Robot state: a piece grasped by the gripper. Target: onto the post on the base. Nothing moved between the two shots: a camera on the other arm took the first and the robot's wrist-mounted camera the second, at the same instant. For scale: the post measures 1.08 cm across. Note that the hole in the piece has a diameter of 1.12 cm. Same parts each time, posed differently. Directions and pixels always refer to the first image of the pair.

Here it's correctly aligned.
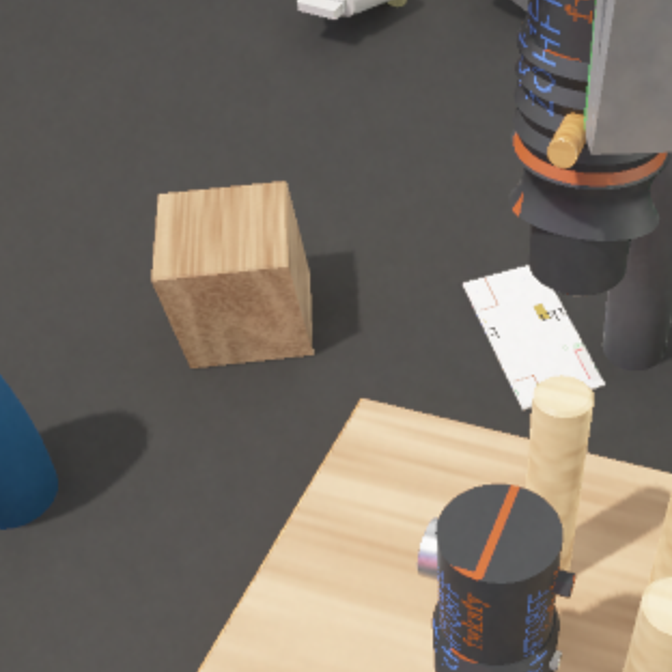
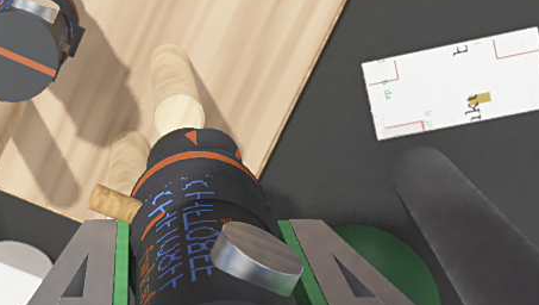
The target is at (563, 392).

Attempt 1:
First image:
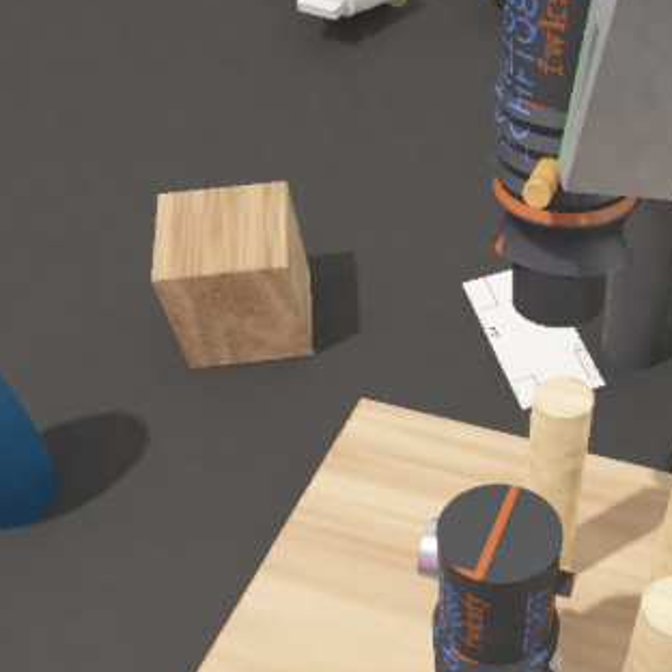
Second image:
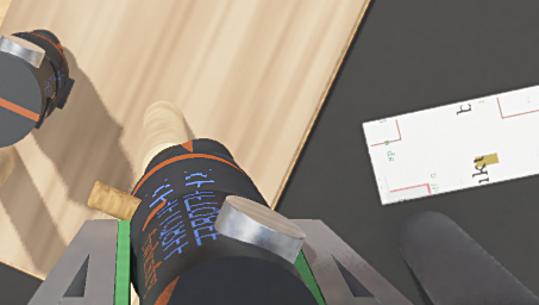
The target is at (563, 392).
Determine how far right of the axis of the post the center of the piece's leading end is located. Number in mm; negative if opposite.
-2.6
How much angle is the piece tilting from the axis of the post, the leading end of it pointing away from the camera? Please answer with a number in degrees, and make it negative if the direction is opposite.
-2
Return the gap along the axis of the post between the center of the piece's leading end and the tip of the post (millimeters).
18.0

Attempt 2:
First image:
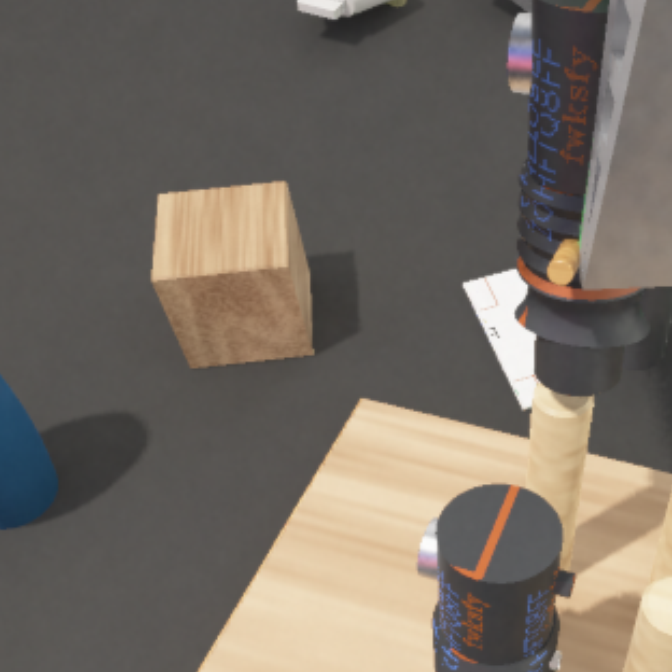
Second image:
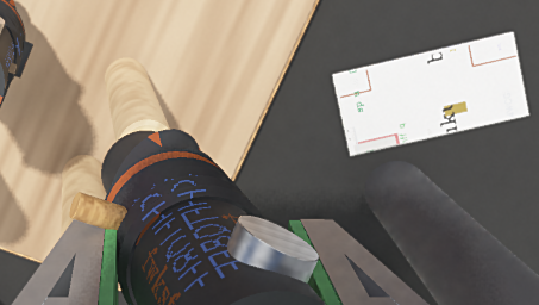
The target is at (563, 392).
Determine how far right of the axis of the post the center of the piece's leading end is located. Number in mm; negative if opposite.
1.9
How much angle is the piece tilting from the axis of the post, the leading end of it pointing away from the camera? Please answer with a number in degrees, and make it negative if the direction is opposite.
-7
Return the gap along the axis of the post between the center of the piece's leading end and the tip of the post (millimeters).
6.0

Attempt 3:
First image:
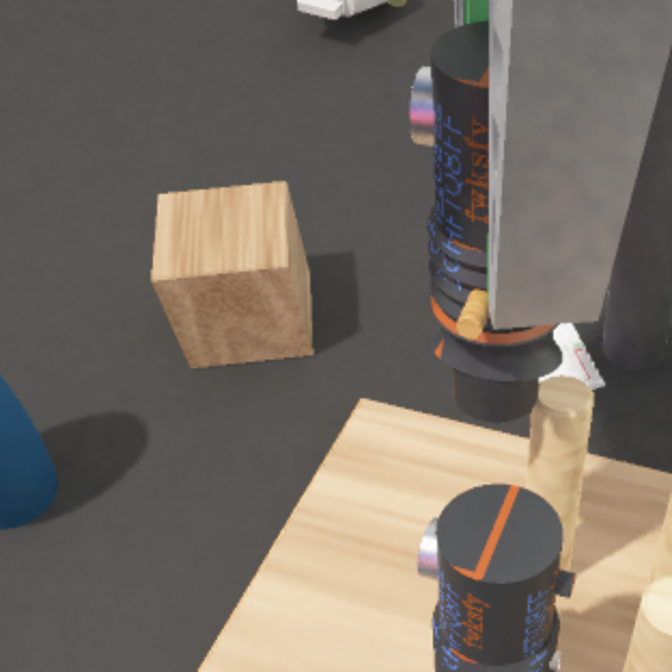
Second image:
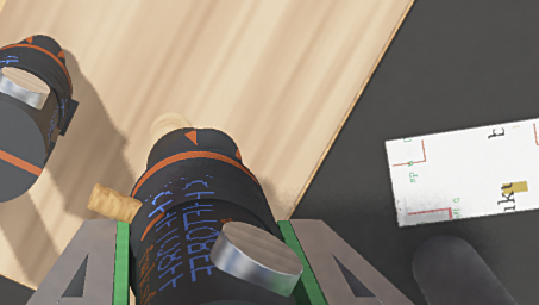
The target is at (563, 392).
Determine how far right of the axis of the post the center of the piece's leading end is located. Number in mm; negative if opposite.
-11.8
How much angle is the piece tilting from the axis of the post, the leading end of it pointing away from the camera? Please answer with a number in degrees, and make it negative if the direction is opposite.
0
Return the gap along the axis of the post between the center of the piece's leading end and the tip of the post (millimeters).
0.8

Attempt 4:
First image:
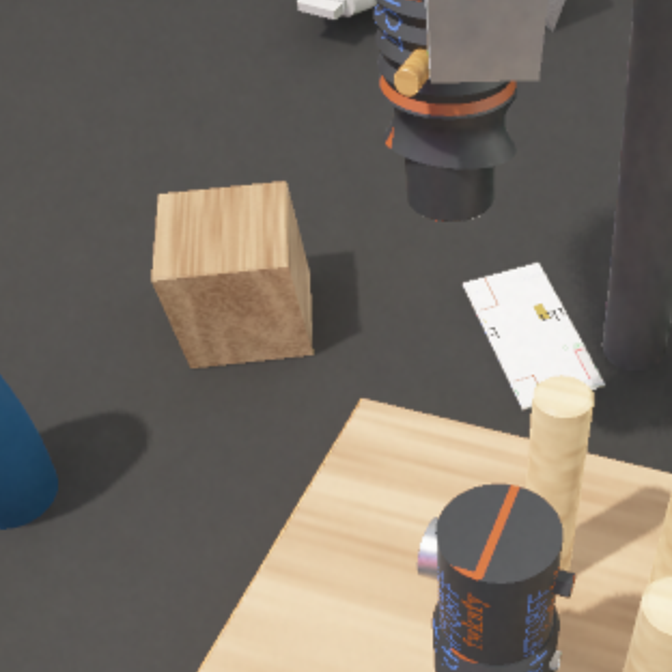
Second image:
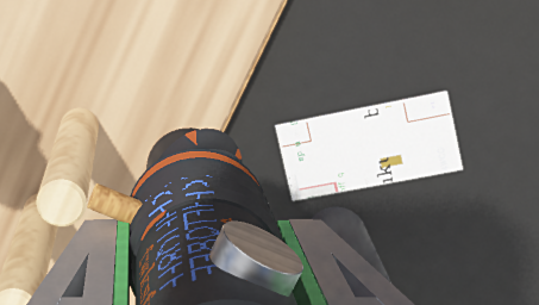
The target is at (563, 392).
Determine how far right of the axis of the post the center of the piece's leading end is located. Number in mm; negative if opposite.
-20.8
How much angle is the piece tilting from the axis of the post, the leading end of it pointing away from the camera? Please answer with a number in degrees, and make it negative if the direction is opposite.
0
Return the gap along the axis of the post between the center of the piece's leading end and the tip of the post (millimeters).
22.8

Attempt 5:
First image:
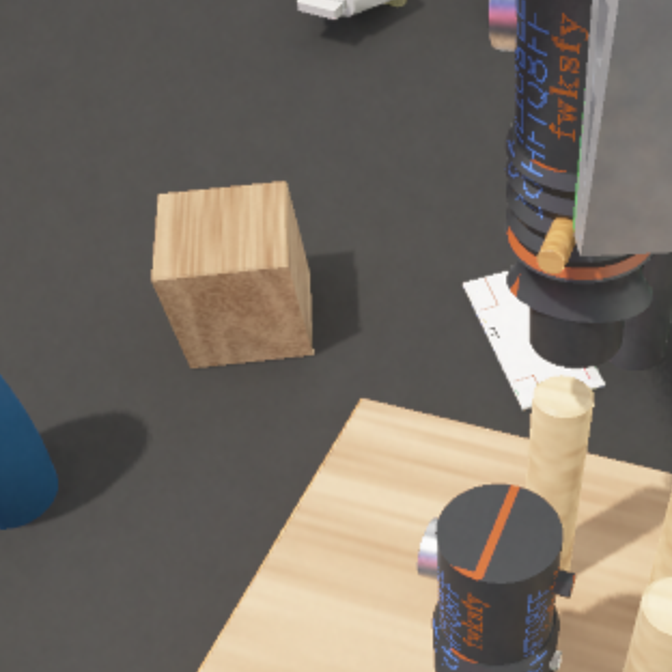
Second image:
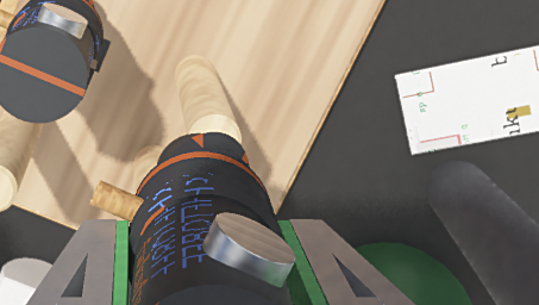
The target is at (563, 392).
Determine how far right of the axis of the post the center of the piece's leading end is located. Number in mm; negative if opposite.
0.9
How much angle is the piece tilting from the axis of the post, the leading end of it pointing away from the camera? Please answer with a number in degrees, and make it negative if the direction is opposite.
3
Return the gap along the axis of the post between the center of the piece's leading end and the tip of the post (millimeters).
16.4
